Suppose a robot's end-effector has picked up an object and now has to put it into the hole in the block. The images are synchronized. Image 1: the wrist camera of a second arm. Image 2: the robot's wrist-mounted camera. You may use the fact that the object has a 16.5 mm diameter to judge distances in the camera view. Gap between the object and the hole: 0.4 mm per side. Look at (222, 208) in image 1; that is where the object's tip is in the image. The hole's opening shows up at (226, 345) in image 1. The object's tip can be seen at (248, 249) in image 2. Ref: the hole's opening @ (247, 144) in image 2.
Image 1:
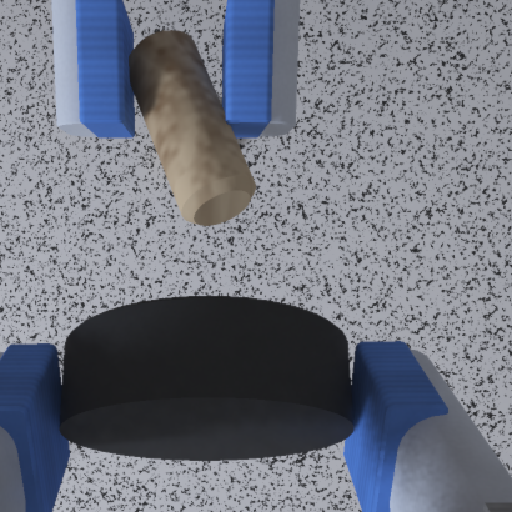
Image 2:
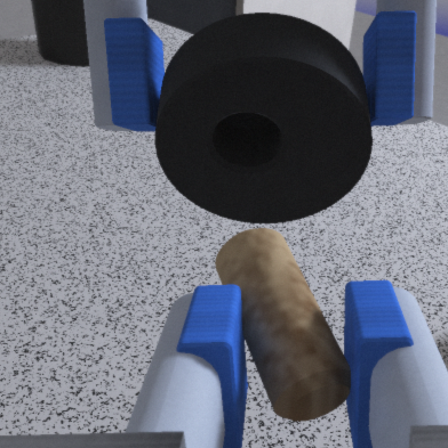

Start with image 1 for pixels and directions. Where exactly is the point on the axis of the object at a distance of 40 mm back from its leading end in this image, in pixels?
(159, 55)

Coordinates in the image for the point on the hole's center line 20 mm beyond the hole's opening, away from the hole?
(225, 250)

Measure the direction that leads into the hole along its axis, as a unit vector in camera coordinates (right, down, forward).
[0.00, 0.95, -0.30]

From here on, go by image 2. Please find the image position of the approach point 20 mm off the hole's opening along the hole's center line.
(246, 205)

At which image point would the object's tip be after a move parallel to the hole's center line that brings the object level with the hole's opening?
(249, 151)

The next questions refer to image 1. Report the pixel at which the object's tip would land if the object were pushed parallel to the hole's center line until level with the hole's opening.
(224, 349)

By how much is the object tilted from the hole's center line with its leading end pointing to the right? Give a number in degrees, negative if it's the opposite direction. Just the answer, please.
20

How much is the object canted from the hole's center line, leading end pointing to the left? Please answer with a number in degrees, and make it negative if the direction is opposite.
-20

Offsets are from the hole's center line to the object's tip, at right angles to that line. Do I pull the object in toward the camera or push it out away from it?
Pull it in toward the camera, 2.3 mm.

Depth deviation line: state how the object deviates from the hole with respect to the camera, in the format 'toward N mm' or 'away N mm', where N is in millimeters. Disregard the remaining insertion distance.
away 2.3 mm

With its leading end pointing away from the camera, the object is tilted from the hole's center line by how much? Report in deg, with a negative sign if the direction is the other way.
4

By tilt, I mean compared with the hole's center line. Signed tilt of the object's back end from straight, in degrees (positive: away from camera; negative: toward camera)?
-4°

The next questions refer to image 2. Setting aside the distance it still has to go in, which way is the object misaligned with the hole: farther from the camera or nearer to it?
Farther

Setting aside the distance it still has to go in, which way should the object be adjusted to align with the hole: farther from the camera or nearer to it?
Nearer
